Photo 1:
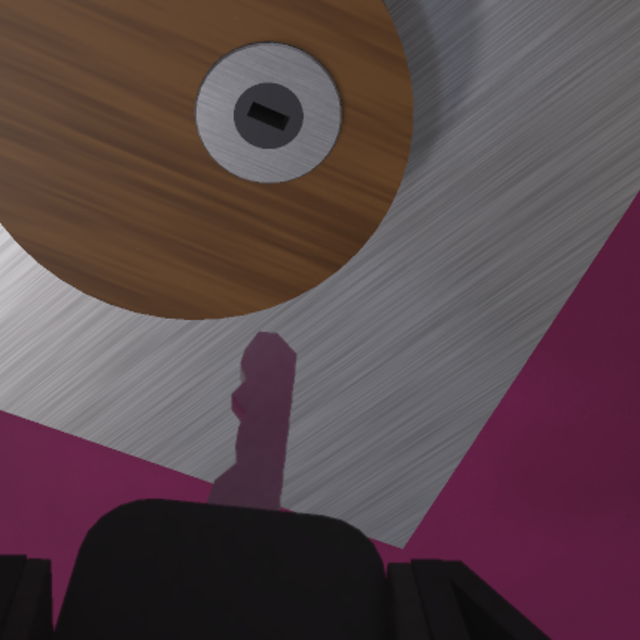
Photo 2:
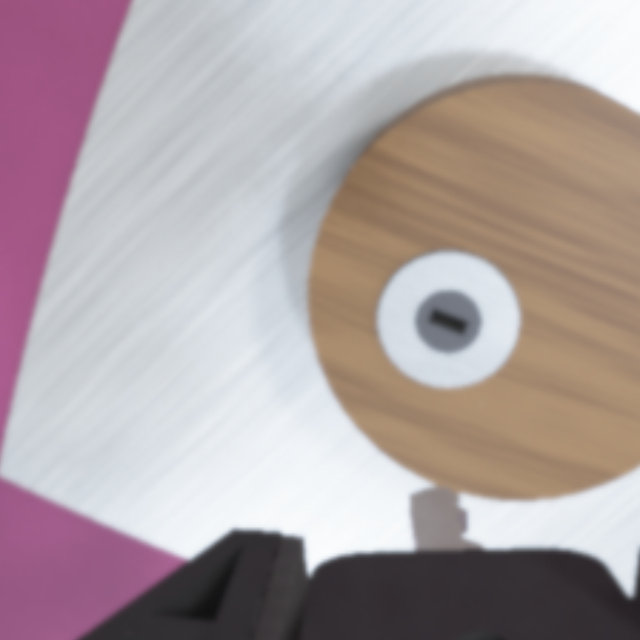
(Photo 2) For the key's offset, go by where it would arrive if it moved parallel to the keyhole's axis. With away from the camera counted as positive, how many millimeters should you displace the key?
2 mm
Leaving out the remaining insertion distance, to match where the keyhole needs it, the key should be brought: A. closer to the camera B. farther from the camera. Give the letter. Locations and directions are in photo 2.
B
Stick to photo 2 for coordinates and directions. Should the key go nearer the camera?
No
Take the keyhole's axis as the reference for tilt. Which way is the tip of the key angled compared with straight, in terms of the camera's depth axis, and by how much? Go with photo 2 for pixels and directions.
Away from the camera, 12.0°
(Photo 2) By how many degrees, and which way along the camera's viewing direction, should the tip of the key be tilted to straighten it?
12.0° toward the camera
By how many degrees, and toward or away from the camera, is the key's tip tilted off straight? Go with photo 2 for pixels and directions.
12.0 degrees, away from the camera.
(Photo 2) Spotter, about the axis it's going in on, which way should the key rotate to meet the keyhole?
Clockwise
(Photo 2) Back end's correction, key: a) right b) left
b
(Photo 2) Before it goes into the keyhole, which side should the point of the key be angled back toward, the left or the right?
It should be angled back toward the right.
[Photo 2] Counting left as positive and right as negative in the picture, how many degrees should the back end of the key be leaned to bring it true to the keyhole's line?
4.4°
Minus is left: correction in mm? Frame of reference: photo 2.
2 mm
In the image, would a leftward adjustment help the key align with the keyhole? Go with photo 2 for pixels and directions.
No
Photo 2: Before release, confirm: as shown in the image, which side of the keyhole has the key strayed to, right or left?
Left
